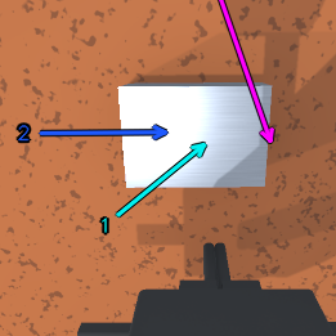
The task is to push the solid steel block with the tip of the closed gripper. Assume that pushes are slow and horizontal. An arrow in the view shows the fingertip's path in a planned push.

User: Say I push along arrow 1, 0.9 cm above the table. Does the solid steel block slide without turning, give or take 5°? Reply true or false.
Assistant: true
